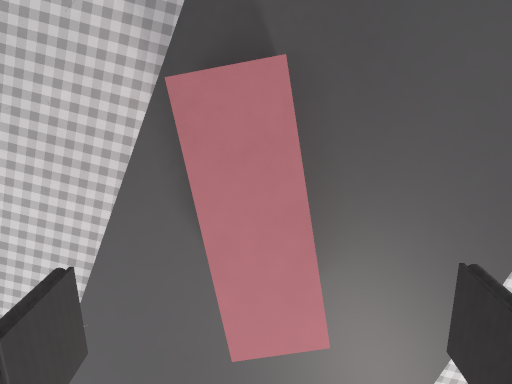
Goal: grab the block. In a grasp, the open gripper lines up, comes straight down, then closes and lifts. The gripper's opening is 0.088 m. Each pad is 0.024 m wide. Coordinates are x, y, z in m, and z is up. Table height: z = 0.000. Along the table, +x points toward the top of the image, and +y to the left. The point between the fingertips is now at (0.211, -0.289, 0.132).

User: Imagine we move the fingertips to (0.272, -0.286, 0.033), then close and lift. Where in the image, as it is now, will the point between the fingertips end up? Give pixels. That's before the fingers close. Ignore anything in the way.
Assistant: (256, 59)

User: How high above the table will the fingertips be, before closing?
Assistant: 0.033 m

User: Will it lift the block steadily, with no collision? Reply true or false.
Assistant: true
